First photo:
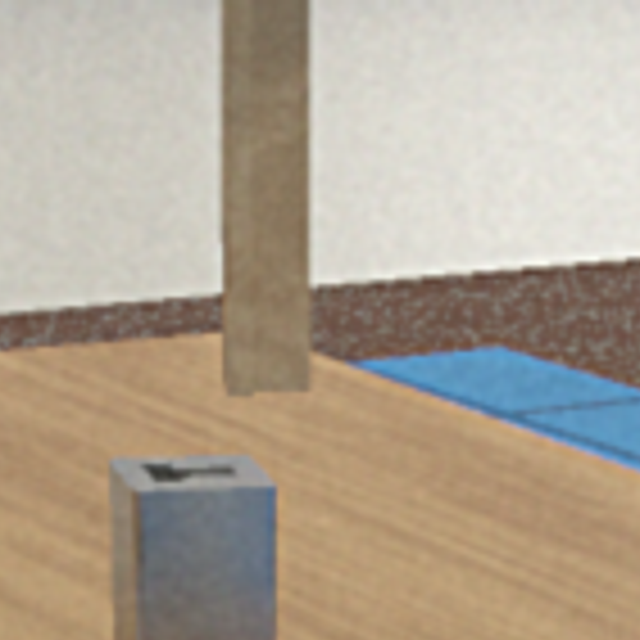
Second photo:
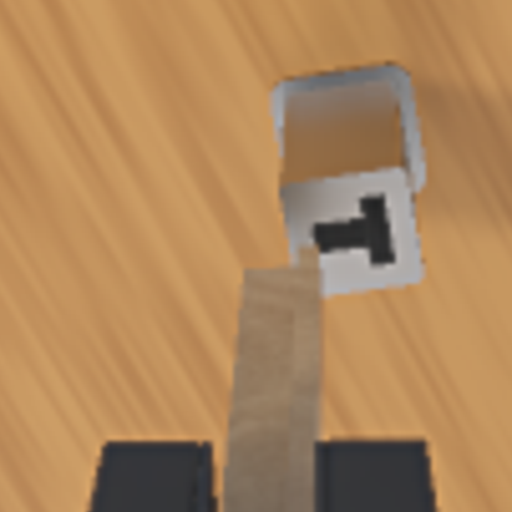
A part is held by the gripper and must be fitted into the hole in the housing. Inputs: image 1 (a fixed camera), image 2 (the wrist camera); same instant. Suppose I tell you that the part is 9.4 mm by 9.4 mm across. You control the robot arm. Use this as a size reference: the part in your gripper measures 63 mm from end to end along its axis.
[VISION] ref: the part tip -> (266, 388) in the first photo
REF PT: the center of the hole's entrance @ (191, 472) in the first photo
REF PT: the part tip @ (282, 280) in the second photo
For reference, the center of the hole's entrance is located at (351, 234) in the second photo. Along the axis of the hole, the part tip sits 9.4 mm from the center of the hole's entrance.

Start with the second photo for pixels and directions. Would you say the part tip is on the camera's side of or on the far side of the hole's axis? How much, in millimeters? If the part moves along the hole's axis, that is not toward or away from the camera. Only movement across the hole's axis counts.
Far side, 1.7 mm

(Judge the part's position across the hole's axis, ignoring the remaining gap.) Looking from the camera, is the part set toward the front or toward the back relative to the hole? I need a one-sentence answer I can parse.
It is set toward the back.

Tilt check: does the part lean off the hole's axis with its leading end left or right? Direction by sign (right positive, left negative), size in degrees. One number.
0.2

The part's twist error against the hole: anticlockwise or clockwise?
The twist error is clockwise.

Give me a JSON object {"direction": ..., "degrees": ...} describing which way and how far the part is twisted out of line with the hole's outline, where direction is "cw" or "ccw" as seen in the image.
{"direction": "cw", "degrees": 7.7}

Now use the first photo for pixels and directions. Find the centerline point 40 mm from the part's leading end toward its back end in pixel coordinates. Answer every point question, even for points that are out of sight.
(265, 27)

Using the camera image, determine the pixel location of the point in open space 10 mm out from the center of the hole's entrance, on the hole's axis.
(190, 385)

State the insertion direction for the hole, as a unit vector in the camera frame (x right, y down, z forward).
[-0.05, 0.93, 0.37]

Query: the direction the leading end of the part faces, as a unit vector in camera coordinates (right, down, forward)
[-0.06, 0.93, 0.36]

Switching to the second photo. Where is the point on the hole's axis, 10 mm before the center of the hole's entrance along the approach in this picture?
(353, 272)

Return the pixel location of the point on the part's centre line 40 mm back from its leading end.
(272, 479)

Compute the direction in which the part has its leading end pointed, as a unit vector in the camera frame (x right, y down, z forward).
[0.06, -0.31, 0.95]

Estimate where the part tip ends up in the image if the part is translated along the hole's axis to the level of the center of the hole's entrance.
(284, 245)

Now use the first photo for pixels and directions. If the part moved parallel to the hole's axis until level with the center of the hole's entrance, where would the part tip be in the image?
(267, 469)

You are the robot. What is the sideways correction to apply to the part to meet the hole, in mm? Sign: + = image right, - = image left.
-8.5 mm
